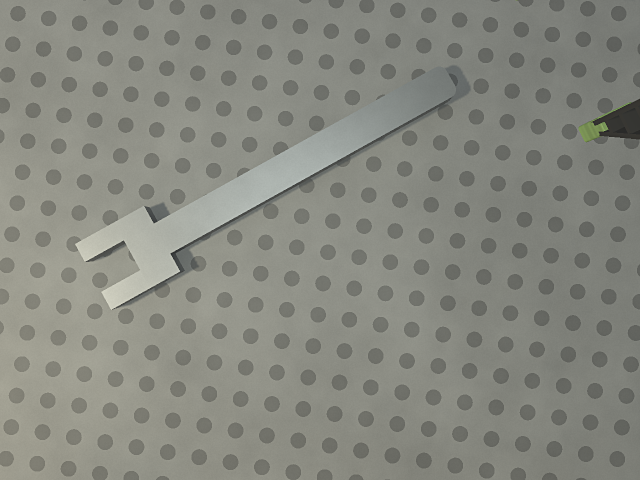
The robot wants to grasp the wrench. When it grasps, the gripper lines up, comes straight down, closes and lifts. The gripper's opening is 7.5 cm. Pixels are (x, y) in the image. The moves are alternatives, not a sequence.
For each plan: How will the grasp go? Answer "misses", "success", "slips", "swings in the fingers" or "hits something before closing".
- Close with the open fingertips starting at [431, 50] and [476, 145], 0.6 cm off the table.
swings in the fingers
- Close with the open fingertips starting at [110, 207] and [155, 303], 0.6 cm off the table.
swings in the fingers
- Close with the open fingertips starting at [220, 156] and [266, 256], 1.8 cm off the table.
misses
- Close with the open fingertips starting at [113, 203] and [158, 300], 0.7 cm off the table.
swings in the fingers
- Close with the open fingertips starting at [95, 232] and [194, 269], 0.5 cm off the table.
hits something before closing
